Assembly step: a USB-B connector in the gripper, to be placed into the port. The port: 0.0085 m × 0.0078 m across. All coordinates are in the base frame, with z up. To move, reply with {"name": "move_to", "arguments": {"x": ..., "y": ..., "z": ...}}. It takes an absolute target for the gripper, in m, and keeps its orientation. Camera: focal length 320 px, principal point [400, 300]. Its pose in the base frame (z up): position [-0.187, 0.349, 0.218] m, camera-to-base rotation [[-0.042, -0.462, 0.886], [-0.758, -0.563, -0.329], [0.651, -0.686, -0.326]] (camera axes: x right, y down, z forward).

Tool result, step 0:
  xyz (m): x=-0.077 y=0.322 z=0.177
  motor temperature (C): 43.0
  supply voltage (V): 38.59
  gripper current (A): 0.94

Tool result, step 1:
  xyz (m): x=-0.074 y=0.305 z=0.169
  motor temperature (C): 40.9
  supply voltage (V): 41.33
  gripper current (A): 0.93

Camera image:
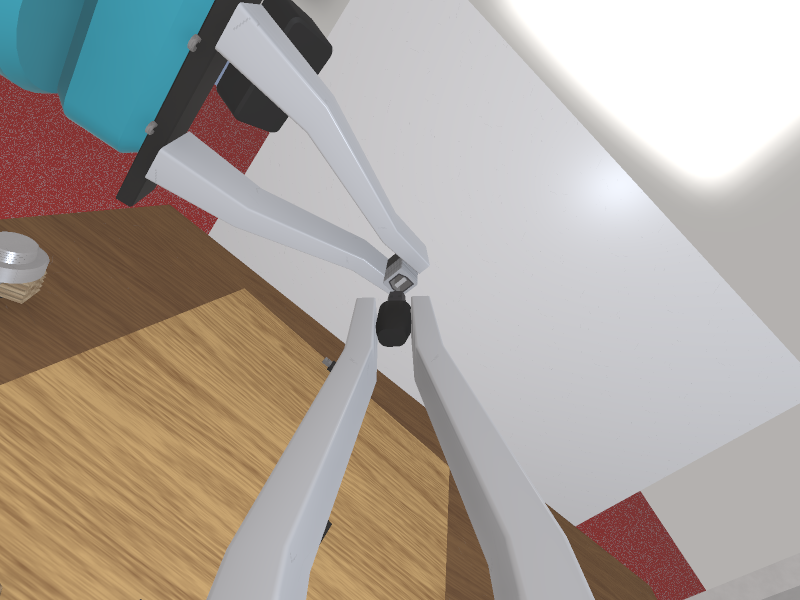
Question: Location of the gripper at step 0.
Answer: x=-0.077 y=0.322 z=0.177

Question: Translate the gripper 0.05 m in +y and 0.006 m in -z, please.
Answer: {"name": "move_to", "arguments": {"x": -0.074, "y": 0.355, "z": 0.163}}
